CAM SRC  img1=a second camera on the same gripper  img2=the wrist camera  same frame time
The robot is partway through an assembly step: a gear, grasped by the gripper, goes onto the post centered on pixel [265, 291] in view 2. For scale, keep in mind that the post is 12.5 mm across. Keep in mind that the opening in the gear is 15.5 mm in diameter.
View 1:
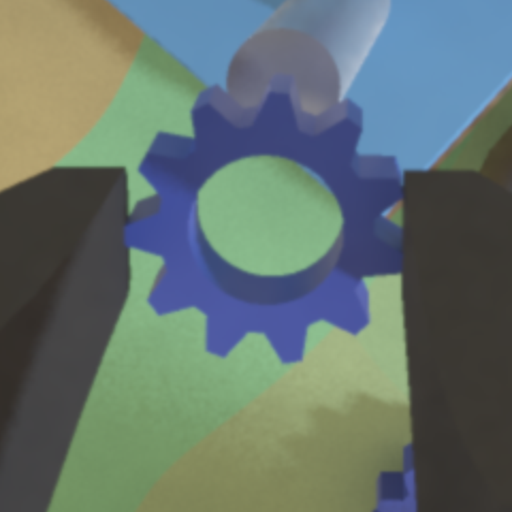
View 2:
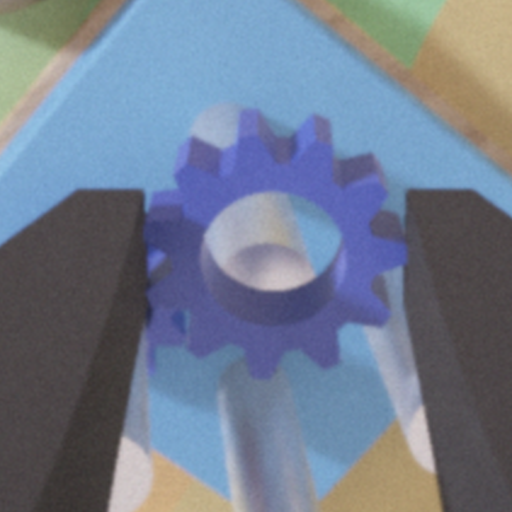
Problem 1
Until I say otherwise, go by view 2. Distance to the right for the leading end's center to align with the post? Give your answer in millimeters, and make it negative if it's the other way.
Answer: -2.8
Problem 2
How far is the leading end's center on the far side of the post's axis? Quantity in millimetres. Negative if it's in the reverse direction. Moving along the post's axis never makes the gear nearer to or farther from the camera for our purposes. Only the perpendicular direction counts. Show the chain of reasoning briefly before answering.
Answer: View 2: leading end at (273, 227), post at (265, 291)
View 1: leading end at (271, 205), post at (283, 85)
Let g be the gap along the axis, d the offset away from view 2's camera, and s the offset to the right in view 2
s ≈ 2.8 mm
In view 2 it looks -6.8 mm out along the axis: 0.4 g + 0.92 d - 0.02 s = -6.8
In view 1 it looks 10.8 mm out along the axis: 0.24 g - 0.62 d + 0.75 s = 10.8
Solving: g = 8.2 mm, d = -10.9 mm
Answer: -10.9
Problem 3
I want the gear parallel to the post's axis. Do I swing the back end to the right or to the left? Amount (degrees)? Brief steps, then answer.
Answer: Leading end at (273, 227)
10 mm back along its center line: (273, 260)
If it were straight, that would be at (283, 259)
The difference has a component of 9.5 px to the left
At about 9.43 px/mm, that's 9.5 / 9.43 = 1.0 mm
Its back end leans asin(1.0 / 10) = 6° that way, so its leading end points to the right
Answer: Right, 6°
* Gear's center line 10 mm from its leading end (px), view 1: (266, 231)
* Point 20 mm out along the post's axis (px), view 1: (253, 125)
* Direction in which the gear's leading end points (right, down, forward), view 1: [0.01, -0.27, 0.96]
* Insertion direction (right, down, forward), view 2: [-0.10, -0.33, 0.94]
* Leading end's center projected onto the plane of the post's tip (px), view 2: (266, 203)
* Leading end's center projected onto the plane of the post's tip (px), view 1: (282, 186)
